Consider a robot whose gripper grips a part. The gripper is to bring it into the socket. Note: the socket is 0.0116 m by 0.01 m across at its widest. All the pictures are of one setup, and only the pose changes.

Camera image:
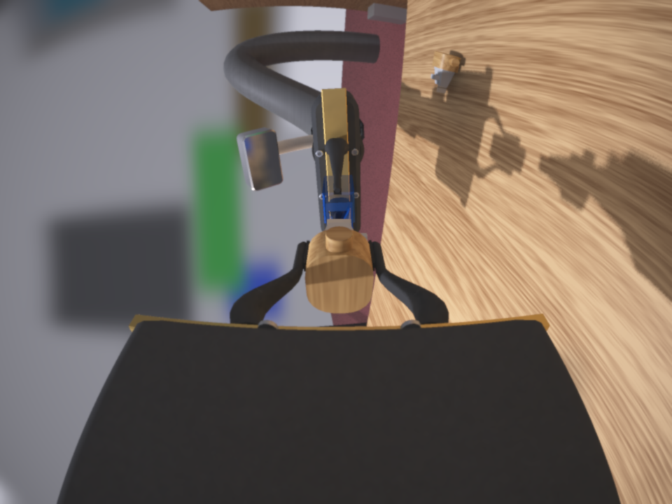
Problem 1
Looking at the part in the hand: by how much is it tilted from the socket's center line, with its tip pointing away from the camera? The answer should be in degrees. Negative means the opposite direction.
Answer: 0
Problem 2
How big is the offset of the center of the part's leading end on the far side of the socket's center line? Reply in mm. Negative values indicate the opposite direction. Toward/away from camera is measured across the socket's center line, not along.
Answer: -5.7
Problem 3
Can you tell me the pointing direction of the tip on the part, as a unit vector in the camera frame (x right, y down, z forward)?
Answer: [0.01, -0.58, 0.81]

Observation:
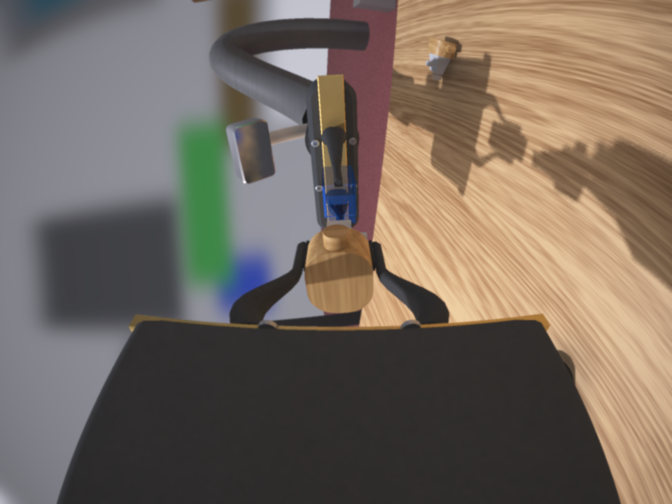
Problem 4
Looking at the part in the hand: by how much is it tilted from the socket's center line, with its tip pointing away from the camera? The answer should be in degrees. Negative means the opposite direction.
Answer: 4
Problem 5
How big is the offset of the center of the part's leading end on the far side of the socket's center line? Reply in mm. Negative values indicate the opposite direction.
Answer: 1.5
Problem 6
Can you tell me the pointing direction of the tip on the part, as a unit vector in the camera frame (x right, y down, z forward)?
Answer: [0.01, -0.56, 0.83]

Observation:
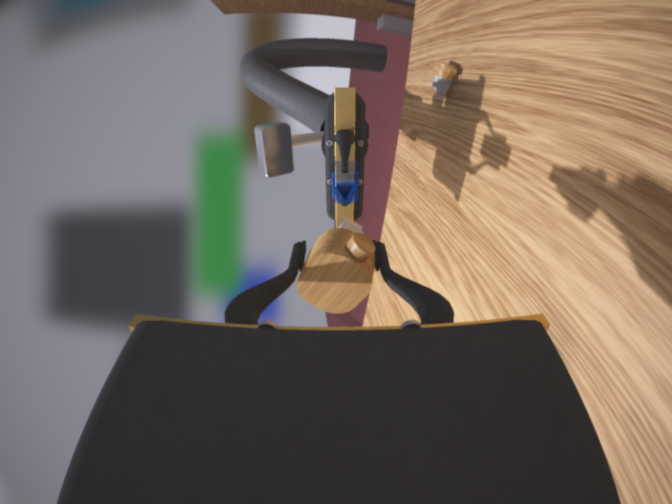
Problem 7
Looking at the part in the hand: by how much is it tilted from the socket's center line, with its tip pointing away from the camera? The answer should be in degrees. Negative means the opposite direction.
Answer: -2
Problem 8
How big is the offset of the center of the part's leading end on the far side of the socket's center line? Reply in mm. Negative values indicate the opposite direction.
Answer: -3.6
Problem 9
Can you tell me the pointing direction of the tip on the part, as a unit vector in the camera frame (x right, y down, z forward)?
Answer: [0.17, -0.58, 0.80]
